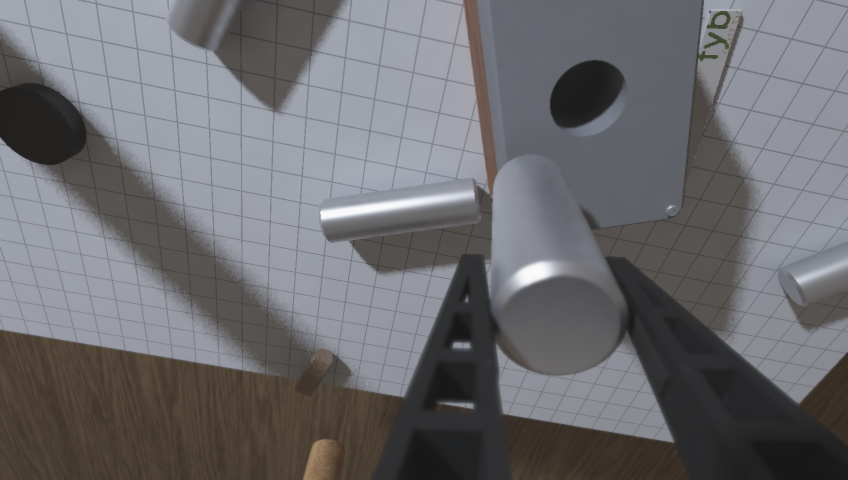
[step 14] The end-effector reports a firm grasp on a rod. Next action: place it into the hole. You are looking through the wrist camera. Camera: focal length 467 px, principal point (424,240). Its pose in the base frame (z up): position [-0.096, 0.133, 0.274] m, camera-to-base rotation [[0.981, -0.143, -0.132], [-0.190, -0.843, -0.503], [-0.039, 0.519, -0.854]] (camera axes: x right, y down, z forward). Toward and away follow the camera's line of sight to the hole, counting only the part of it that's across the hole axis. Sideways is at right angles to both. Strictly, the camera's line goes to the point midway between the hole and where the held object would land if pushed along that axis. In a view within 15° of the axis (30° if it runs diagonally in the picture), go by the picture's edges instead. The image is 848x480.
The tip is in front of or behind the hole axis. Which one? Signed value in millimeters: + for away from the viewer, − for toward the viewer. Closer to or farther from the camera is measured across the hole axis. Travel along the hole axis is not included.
11.8
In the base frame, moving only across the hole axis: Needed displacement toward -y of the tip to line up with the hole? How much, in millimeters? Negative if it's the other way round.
-25.5
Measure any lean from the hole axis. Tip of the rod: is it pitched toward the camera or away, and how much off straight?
Away, 10°
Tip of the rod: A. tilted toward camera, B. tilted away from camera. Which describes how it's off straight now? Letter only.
B
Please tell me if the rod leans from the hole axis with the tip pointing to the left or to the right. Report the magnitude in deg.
0°
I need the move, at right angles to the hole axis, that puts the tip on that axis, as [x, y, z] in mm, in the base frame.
[26.7, 25.5, 0.0]
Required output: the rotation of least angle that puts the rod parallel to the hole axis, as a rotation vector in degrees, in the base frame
[9, 4, 0]
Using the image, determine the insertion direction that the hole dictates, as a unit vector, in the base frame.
[0.00, 0.00, -1.00]
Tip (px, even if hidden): (529,188)
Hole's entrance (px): (588,99)
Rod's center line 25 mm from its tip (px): (533,210)
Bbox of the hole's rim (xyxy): [549, 60, 627, 136]
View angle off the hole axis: 22°
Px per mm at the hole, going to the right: 2.9
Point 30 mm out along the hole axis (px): (612,123)
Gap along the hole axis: 16.0 mm
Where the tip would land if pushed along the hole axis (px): (523,172)
